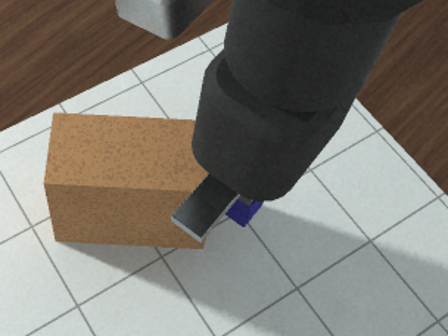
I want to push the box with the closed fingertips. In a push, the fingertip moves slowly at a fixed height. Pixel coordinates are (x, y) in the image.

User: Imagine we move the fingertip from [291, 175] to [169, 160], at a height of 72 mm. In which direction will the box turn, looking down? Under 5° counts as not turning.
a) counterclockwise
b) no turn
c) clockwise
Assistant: b
